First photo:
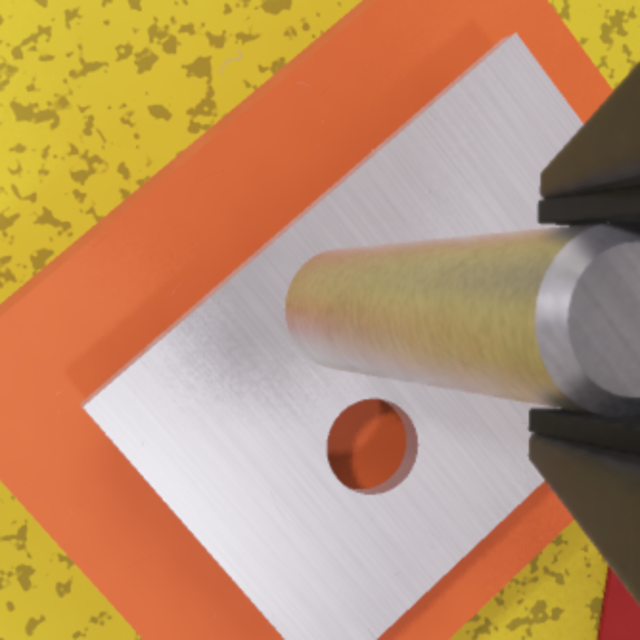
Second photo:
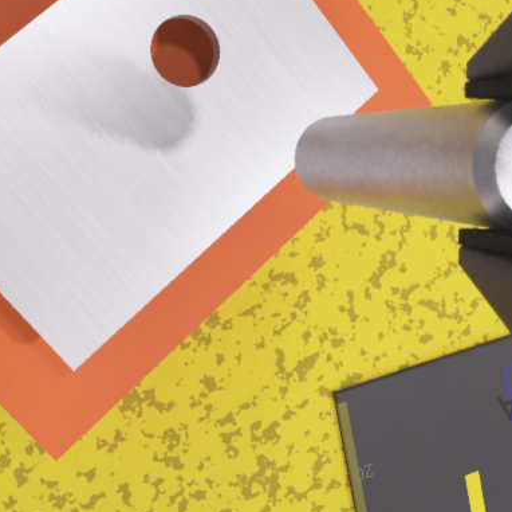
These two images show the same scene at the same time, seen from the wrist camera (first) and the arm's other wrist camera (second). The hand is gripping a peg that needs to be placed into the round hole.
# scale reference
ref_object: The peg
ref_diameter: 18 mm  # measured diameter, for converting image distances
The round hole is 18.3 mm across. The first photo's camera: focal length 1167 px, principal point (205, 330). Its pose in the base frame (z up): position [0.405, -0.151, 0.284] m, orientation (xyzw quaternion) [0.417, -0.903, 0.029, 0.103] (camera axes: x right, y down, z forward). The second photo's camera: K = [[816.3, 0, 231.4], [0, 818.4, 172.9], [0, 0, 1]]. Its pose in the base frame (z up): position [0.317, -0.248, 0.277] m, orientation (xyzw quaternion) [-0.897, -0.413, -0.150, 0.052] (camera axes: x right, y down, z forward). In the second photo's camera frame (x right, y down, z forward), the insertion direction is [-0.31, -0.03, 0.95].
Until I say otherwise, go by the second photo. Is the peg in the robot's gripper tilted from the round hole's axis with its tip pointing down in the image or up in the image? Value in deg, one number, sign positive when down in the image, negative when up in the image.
+0.4

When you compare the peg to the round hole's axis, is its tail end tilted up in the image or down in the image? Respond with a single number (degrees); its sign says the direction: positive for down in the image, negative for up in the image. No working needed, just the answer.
-0.4

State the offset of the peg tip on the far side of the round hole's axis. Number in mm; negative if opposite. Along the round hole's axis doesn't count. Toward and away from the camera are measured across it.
+16.1

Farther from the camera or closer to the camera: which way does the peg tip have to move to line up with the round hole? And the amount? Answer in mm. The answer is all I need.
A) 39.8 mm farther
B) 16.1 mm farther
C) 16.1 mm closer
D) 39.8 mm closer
C

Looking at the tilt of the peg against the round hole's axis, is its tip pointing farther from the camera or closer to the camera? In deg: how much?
3.0° farther

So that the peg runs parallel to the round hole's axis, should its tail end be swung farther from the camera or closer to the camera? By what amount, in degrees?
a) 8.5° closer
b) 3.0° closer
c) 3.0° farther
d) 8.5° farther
c
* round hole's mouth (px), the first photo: (372, 446)
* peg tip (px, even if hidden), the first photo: (337, 308)
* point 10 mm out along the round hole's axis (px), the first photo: (392, 453)
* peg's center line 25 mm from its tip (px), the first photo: (410, 311)
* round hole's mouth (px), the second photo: (185, 50)
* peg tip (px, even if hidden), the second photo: (330, 158)
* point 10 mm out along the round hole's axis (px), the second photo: (196, 46)
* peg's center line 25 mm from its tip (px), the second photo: (382, 160)
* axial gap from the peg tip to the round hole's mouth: 41.3 mm
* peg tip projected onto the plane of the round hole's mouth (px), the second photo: (263, 156)
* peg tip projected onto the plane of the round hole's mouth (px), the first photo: (265, 305)

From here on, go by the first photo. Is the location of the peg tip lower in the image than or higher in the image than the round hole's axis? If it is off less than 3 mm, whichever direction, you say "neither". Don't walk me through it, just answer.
higher

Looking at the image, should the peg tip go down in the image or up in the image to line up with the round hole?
down
